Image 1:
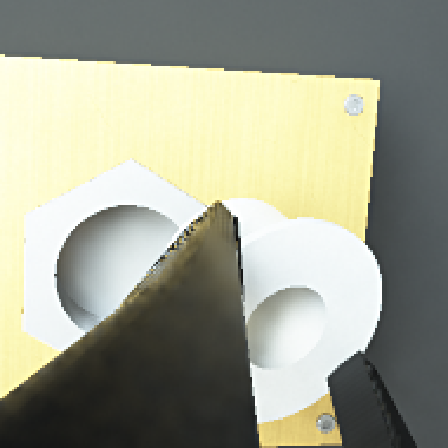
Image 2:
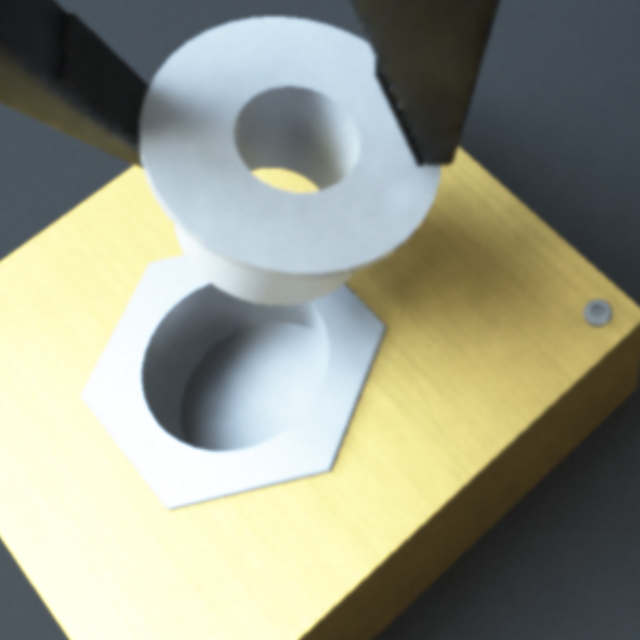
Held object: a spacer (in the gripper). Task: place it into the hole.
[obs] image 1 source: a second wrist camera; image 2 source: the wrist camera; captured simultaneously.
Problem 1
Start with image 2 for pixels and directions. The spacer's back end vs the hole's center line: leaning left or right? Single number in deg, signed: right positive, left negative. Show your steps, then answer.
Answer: Leading end at (276, 216)
20 mm back along its center line: (295, 145)
If it were straight, that would be at (237, 140)
The difference has a component of 55.3 px right
At about 7.5 px/mm, that's 55.3 / 7.5 = 7.4 mm
Its back end leans asin(7.4 / 20) = 22° that way, so its leading end points left
Answer: +22

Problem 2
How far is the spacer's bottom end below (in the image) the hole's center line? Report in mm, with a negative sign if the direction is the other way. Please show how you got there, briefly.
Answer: Leading end at (276, 216), hole at (234, 360)
Gap along the axis ≈ 16.5 mm
Pushed straight in, it lands at (301, 266)
Its miss has a component of 92.7 px up in the image
Scale that way ≈ 5.78 px/mm
Offset = 92.7 / 5.78 = 16.0 mm
Answer: -16.0

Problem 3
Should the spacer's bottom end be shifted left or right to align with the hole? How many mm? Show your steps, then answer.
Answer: Leading end at (276, 216), hole at (234, 360)
Gap along the axis ≈ 16.5 mm
Pushed straight in, it lands at (301, 266)
Its miss has a component of 56.3 px right
Scale that way ≈ 6.21 px/mm
Offset = 56.3 / 6.21 = 9.1 mm
Answer: Left, 9.1 mm

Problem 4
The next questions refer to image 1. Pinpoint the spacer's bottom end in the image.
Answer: (228, 268)

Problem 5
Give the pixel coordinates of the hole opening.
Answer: (127, 275)

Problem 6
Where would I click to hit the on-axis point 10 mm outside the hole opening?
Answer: (131, 287)

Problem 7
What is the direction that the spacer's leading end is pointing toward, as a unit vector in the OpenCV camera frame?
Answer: [-0.42, -0.43, 0.80]

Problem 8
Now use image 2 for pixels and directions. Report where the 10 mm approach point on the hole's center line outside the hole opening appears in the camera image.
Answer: (215, 334)

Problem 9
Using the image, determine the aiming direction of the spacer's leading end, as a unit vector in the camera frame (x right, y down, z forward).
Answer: [-0.31, 0.44, 0.84]

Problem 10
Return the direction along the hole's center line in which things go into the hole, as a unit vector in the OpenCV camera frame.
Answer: [0.06, 0.47, 0.88]

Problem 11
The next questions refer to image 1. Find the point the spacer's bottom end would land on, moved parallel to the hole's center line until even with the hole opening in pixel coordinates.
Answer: (212, 250)

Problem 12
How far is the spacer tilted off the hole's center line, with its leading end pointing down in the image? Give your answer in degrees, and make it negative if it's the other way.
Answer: -16

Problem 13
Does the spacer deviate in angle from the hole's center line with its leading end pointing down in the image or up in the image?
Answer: Up
